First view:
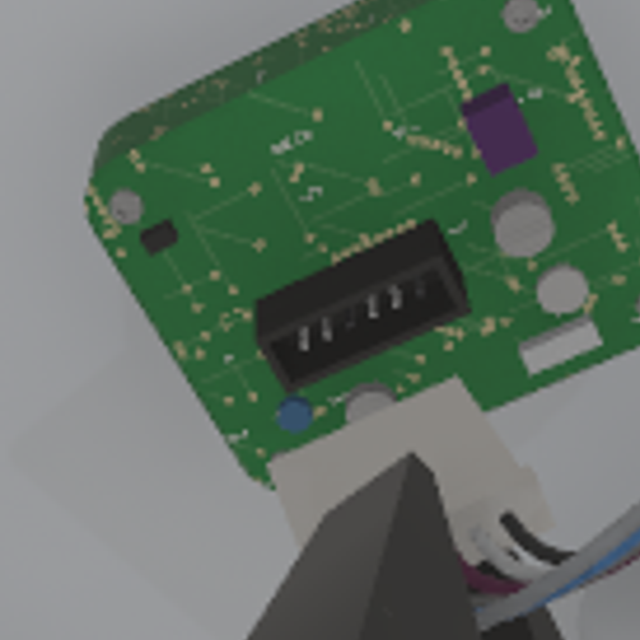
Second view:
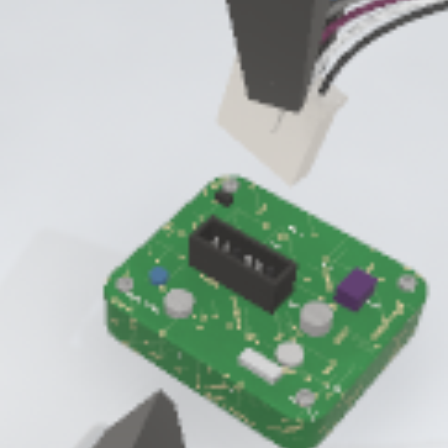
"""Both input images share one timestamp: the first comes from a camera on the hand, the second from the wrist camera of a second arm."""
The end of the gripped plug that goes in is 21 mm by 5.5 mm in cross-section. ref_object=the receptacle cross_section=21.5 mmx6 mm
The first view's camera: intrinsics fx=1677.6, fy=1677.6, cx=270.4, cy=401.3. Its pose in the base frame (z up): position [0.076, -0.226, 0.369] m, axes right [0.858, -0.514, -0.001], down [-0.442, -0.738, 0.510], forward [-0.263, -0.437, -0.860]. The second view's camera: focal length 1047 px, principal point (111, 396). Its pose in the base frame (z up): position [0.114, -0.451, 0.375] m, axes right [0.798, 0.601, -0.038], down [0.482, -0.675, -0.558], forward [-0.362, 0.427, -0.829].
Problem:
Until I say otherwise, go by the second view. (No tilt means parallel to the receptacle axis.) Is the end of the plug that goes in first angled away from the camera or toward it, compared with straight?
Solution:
away
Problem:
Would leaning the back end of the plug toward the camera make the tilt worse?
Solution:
Yes
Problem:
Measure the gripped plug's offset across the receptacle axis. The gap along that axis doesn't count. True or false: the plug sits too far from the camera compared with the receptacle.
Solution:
True
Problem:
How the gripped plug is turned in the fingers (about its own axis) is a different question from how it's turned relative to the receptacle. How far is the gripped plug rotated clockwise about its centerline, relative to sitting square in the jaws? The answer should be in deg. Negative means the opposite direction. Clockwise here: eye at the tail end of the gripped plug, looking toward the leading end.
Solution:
+20
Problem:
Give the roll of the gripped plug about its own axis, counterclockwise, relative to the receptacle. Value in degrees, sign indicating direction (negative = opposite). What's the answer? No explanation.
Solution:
-5
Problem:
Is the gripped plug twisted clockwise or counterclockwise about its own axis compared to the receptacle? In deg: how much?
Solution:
5 degrees clockwise
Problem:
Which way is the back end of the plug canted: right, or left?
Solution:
It's canted right.
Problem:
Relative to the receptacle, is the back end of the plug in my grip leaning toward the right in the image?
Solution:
Yes
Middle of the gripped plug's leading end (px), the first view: (370, 440)
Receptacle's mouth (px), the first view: (362, 326)
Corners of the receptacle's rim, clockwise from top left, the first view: (268, 343), (436, 267), (457, 309), (291, 383)
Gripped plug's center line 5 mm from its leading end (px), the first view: (382, 462)
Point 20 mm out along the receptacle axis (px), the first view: (370, 415)
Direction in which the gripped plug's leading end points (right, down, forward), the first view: [-0.18, -0.42, 0.89]
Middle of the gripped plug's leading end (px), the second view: (261, 148)
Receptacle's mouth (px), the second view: (243, 249)
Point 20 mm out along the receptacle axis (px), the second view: (249, 184)
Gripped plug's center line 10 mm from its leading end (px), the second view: (274, 115)
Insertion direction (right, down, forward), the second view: [0.04, 0.56, 0.83]
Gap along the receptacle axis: 28.5 mm
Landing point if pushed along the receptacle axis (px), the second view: (251, 244)
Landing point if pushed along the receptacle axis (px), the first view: (357, 308)
